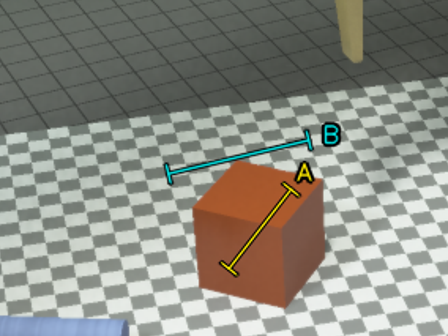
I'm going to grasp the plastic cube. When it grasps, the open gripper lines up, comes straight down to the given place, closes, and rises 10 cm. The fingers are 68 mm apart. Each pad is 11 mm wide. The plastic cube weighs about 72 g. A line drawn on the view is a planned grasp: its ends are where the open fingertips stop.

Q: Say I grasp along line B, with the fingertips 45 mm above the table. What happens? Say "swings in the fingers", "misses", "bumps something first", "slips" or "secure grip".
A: misses
